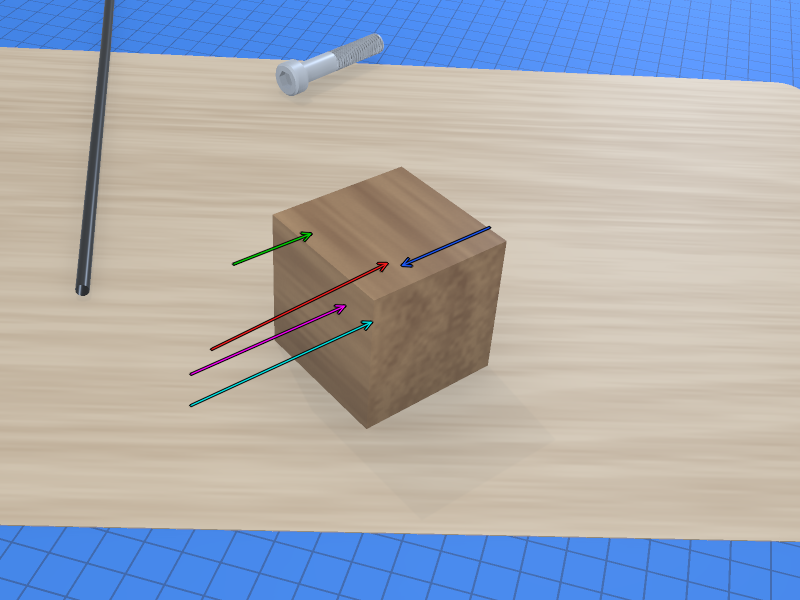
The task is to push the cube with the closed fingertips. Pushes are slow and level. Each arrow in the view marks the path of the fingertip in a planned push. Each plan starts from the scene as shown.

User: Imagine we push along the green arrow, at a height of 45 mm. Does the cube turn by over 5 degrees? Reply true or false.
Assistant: true

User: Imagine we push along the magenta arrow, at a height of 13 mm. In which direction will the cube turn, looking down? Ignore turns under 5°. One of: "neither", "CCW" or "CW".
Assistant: CW
